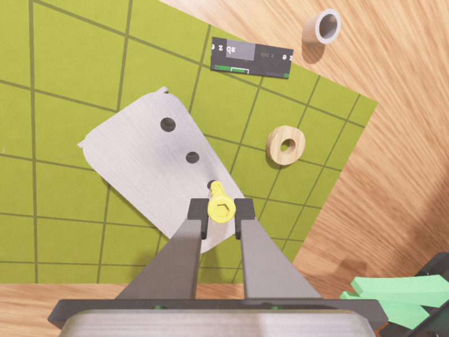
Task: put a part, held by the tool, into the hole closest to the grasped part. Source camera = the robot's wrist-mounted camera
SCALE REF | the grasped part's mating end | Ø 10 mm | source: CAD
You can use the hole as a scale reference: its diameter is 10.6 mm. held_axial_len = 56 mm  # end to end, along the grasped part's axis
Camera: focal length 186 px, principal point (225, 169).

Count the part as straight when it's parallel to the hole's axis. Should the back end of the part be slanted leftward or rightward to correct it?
It should be slanted rightward.
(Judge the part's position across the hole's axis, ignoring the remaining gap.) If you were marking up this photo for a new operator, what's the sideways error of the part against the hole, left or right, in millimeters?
Right, 2.4 mm
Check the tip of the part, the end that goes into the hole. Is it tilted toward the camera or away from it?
Away from it
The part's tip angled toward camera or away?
away
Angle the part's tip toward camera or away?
toward
